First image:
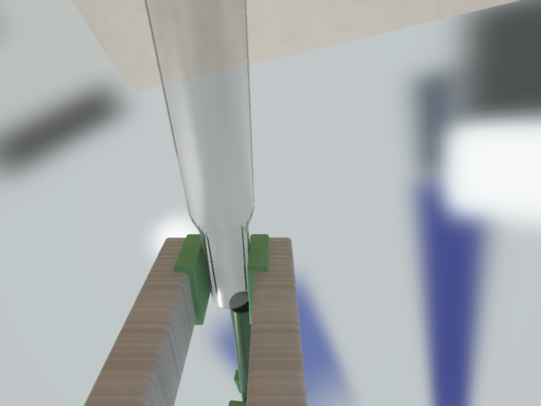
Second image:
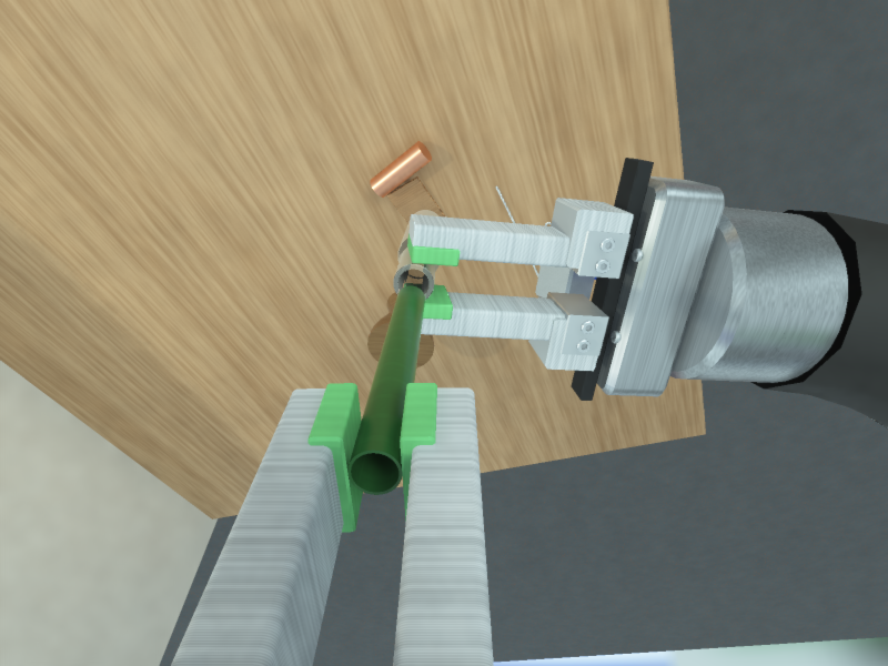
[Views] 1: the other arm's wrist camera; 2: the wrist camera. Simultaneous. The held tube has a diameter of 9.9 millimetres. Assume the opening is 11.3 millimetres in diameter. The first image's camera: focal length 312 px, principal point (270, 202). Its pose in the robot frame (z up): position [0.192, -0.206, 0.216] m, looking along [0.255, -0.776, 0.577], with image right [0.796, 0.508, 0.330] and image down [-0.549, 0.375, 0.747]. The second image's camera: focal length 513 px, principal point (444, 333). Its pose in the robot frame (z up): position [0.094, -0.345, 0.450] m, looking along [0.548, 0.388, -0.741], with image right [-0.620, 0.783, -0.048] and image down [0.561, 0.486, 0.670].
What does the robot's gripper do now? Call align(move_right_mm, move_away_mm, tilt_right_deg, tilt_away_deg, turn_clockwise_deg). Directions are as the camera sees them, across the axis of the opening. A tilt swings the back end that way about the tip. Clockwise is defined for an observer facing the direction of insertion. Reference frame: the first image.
align(-3.4, 0.5, 0, 0, 0)
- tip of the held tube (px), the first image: (242, 302)
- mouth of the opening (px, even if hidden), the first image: (231, 291)
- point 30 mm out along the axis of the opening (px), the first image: (237, 335)
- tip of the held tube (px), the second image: (411, 299)
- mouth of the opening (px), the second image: (413, 284)
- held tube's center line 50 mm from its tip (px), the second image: (398, 361)
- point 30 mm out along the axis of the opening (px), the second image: (407, 313)
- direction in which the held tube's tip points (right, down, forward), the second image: [0.01, -0.39, 0.92]
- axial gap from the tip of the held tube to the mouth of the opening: 6.8 mm
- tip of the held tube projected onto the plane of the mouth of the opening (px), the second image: (412, 293)
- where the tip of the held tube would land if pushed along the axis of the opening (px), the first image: (241, 291)
